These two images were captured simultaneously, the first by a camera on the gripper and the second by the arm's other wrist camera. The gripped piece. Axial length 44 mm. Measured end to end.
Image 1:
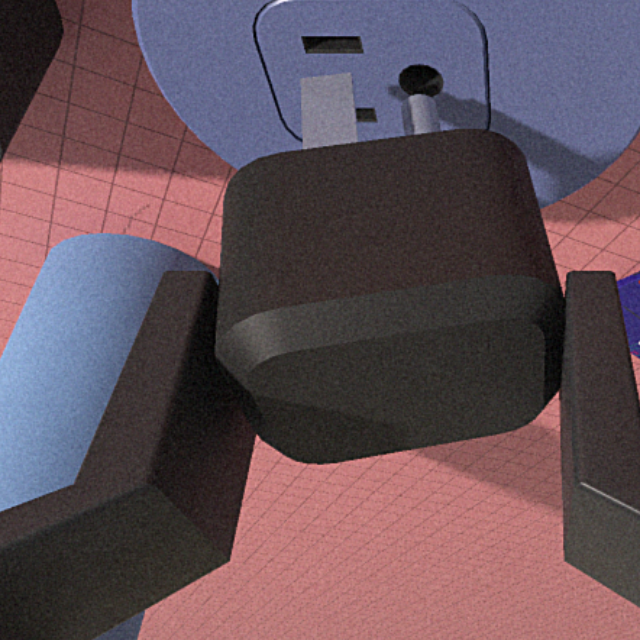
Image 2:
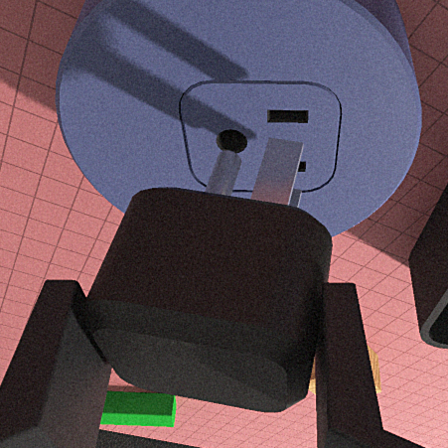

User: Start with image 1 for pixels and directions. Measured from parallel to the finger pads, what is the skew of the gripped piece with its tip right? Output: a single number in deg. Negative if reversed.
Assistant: -11

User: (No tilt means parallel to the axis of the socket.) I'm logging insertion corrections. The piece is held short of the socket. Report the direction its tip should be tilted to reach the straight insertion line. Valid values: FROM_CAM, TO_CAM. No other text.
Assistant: TO_CAM

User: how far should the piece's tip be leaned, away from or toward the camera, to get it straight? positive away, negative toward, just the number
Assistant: -6°
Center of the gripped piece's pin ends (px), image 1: [374, 111]
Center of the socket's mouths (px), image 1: [378, 81]
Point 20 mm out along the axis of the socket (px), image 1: [361, 192]
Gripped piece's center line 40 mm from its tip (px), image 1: [403, 362]
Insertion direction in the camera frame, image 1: [0.00, -0.81, 0.59]
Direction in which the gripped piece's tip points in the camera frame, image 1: [-0.19, -0.76, 0.62]
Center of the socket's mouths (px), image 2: [261, 142]
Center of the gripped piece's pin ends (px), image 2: [260, 162]
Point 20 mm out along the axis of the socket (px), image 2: [257, 218]
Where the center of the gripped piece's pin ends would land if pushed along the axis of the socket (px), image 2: [261, 141]
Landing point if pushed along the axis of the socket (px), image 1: [379, 82]
